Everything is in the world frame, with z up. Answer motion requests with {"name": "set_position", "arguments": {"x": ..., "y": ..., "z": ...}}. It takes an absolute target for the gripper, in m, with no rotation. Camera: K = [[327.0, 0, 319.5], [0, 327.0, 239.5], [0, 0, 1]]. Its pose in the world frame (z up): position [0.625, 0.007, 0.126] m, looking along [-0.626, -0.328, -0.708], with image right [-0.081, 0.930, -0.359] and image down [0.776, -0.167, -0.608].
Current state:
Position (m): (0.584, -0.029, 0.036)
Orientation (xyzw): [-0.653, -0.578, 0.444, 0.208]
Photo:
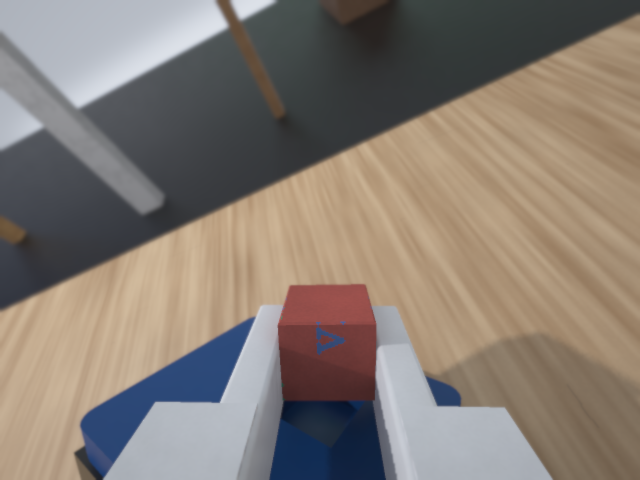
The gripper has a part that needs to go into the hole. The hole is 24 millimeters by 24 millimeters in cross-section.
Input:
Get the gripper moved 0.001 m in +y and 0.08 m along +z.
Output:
{"name": "set_position", "arguments": {"x": 0.584, "y": -0.028, "z": 0.116}}
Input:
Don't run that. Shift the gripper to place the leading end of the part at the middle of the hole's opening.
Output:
{"name": "set_position", "arguments": {"x": 0.589, "y": -0.035, "z": 0.027}}
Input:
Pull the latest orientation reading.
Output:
[-0.653, -0.578, 0.444, 0.208]
